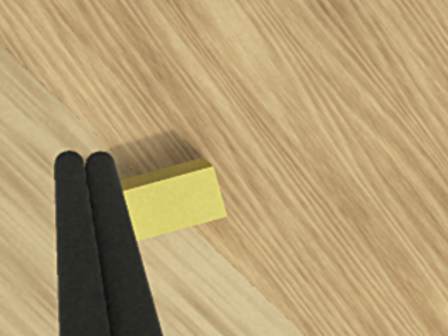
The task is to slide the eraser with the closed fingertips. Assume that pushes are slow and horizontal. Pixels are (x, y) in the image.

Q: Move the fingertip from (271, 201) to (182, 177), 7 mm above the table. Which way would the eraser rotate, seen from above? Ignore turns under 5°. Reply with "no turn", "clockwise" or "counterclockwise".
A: counterclockwise
